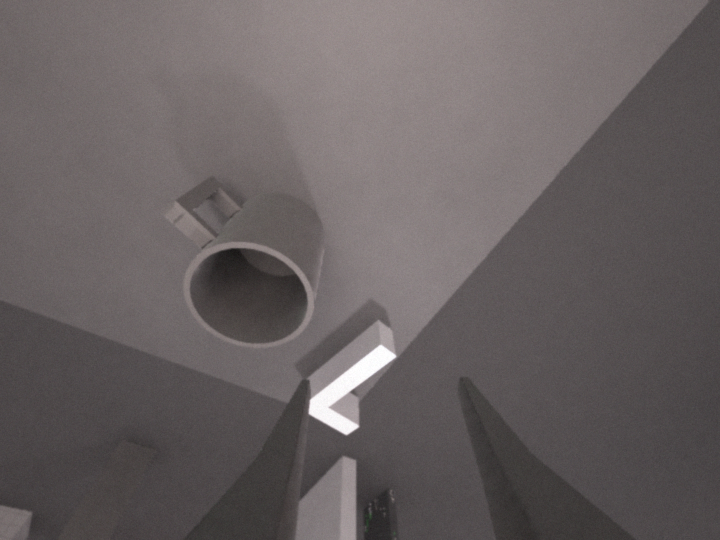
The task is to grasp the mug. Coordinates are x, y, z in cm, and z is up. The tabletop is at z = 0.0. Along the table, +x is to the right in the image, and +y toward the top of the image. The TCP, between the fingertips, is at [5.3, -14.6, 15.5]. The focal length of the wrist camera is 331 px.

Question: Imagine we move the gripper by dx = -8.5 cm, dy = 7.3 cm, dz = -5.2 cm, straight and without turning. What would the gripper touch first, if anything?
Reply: Nothing
